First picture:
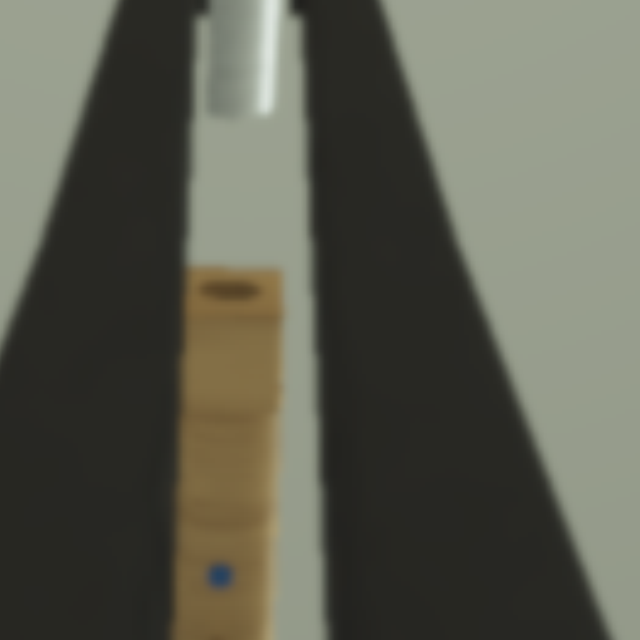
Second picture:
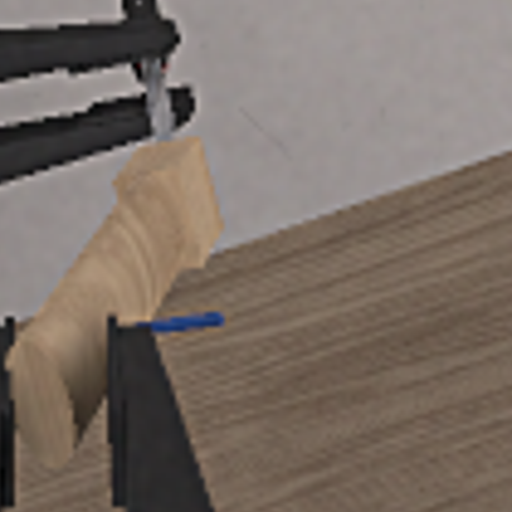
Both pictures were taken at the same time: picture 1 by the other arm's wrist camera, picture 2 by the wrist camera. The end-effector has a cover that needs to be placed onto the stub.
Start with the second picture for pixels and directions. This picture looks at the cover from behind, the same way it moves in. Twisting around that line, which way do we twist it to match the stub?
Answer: Clockwise.
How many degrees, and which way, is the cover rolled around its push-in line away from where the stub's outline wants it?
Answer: 11° counterclockwise.
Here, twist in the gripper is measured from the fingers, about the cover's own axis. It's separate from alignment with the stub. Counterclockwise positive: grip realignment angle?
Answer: -15°
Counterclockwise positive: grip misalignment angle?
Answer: +15°
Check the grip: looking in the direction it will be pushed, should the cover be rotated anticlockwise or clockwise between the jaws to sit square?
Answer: It should be rotated clockwise between the jaws.
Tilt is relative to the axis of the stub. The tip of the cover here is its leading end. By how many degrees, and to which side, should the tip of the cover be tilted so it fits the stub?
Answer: 17° to the left
